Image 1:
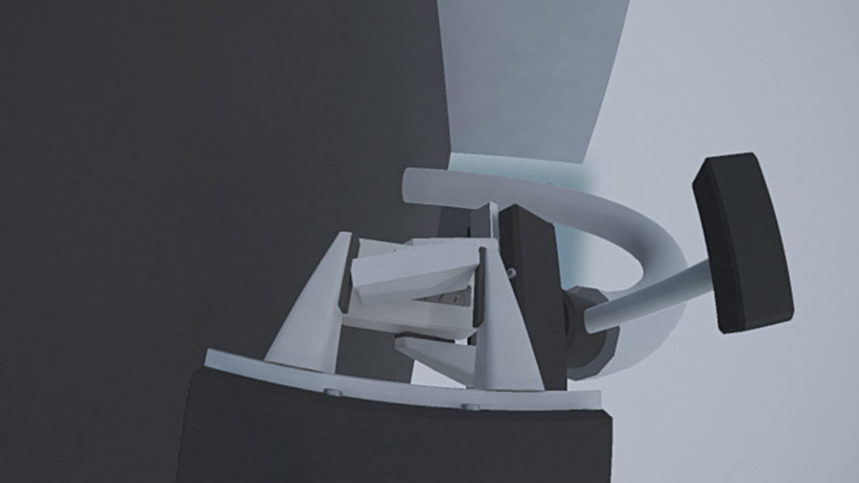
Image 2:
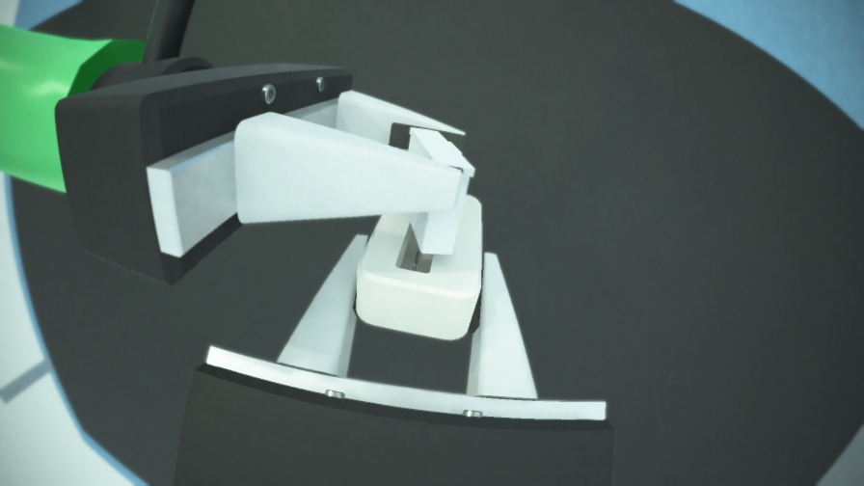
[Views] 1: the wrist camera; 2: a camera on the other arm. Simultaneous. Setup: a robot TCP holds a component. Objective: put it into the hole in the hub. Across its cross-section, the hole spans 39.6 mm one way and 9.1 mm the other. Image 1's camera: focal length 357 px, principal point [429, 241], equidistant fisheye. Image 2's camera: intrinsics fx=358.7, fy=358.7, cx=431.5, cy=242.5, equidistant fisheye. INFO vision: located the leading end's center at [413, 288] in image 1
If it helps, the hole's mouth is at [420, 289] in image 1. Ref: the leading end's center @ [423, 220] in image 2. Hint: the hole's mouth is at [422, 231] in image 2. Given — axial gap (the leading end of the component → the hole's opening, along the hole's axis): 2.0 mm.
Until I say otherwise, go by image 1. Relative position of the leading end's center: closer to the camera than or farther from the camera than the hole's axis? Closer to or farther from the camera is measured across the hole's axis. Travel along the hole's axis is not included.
closer
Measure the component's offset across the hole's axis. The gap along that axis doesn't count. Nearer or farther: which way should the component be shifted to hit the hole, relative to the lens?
Farther
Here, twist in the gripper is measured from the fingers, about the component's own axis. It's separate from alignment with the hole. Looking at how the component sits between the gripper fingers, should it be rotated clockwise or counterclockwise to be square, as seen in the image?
Clockwise
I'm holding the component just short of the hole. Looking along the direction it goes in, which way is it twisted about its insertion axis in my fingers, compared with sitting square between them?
Counterclockwise
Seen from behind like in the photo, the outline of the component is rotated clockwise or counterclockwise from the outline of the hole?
counterclockwise
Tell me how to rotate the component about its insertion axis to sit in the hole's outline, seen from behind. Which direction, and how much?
Clockwise, 18 degrees
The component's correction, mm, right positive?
3 mm
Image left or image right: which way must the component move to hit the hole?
Image right
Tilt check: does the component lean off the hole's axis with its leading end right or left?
right
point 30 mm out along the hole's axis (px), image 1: [433, 257]
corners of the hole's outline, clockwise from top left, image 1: [370, 271], [471, 285], [470, 307], [366, 293]
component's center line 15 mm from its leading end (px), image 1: [415, 272]
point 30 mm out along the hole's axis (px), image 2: [439, 134]
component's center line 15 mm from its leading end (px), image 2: [431, 173]
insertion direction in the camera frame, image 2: [-0.15, 0.83, 0.54]
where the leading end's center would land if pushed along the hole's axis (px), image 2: [422, 226]
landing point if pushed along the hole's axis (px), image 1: [413, 290]
